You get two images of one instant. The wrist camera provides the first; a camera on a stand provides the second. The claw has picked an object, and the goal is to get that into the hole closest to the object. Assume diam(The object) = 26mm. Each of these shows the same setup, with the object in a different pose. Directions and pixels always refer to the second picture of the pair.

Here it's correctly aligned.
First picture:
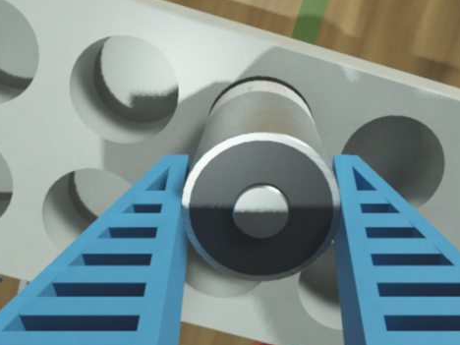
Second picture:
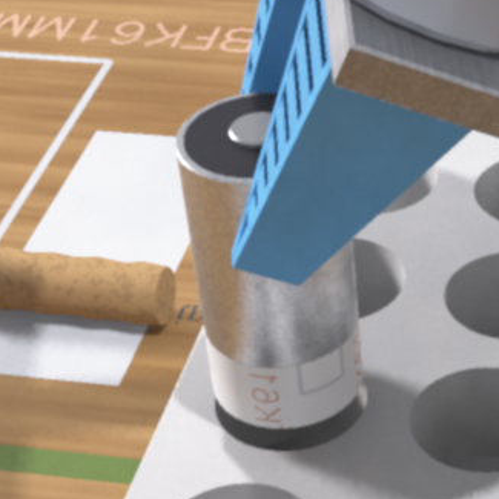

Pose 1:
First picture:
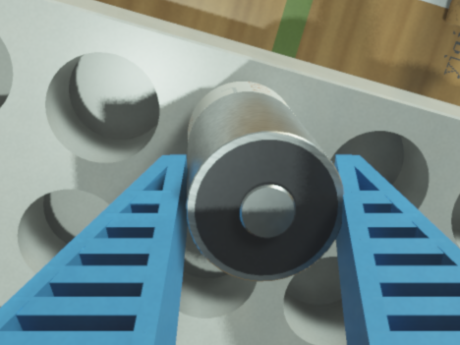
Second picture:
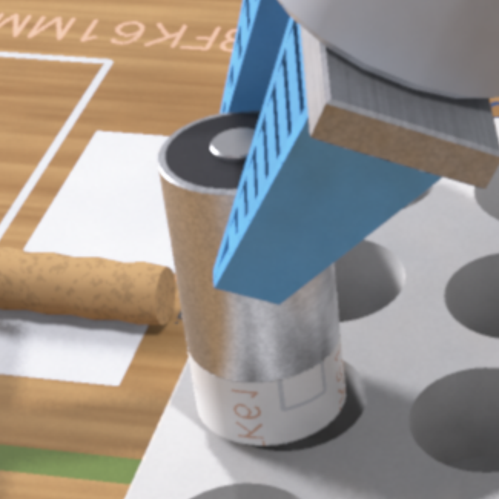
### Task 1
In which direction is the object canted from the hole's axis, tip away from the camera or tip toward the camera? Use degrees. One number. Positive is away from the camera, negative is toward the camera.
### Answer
-3

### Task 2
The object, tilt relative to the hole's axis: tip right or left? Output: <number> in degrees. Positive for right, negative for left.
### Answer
0

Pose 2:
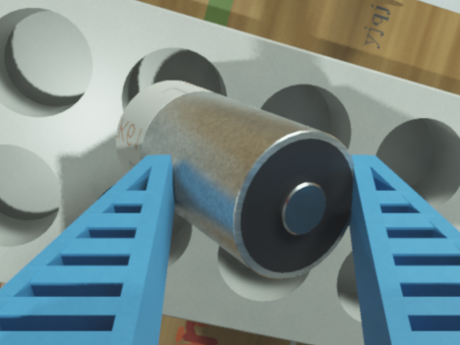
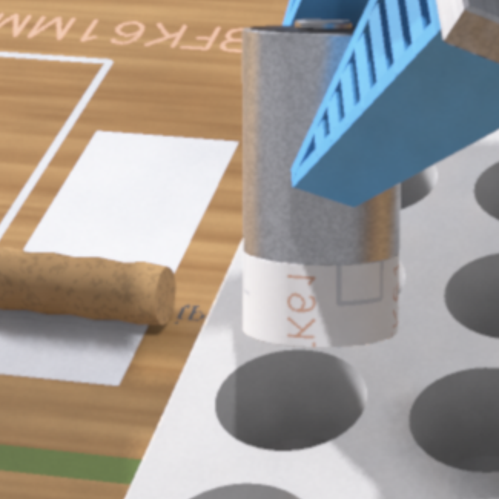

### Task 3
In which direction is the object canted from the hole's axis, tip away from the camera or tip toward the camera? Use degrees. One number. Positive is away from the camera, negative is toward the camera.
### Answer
-26

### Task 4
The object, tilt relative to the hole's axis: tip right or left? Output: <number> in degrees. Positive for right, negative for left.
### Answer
-6

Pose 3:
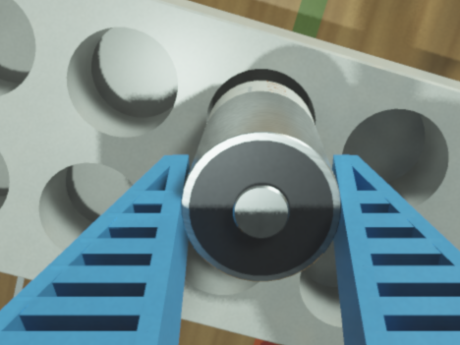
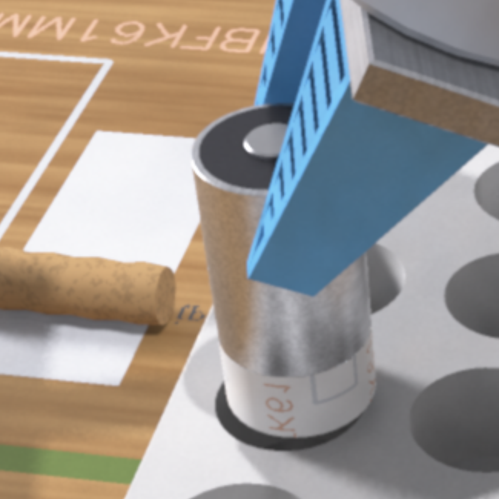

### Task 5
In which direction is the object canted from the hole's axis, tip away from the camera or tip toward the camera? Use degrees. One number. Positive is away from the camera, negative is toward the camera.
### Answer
0

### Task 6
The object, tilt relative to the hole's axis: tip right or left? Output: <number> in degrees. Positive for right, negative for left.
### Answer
0
